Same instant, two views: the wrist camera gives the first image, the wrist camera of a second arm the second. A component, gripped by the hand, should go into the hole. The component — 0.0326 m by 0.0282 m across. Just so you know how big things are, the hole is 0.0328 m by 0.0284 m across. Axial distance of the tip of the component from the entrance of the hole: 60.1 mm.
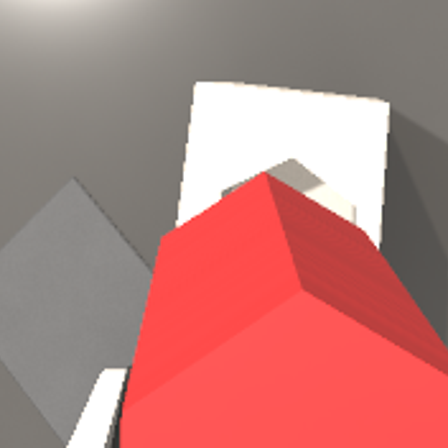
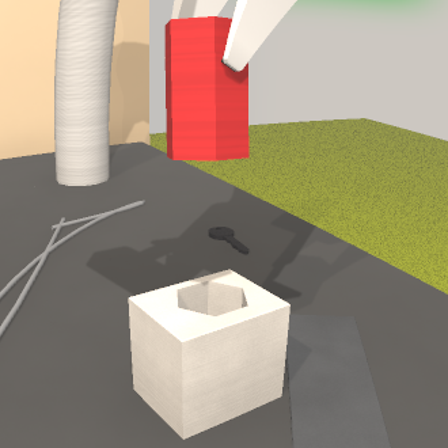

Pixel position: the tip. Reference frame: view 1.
(264, 298)
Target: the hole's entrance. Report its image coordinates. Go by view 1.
(284, 242)
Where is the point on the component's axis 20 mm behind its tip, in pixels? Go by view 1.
(275, 358)
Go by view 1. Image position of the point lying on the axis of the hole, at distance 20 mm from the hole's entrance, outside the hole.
(278, 263)
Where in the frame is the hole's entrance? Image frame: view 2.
(211, 297)
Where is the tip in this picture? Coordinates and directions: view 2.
(207, 157)
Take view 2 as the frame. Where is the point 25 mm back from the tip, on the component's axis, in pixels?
(206, 91)
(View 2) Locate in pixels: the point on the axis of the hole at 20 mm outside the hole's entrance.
(212, 253)
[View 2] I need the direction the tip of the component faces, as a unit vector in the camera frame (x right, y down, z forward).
[0.01, 0.97, 0.25]
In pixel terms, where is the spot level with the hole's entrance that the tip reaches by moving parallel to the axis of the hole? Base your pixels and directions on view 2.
(204, 299)
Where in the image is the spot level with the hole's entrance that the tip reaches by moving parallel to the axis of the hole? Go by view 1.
(286, 224)
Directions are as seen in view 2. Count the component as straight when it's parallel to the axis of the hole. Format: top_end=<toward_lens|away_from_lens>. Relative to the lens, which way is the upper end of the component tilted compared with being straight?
top_end=away_from_lens
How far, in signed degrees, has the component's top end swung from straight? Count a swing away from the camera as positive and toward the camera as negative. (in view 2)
+9°
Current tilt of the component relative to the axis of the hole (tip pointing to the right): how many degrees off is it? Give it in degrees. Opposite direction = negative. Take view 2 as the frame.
2
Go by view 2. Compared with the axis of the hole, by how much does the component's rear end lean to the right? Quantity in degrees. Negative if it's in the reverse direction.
-2
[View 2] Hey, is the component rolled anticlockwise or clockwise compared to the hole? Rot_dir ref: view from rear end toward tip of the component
Anticlockwise
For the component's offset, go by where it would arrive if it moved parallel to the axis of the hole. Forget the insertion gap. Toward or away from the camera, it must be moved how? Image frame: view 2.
Away from the camera
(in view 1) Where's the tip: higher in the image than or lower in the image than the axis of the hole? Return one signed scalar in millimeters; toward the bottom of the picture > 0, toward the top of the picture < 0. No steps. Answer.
-3.3
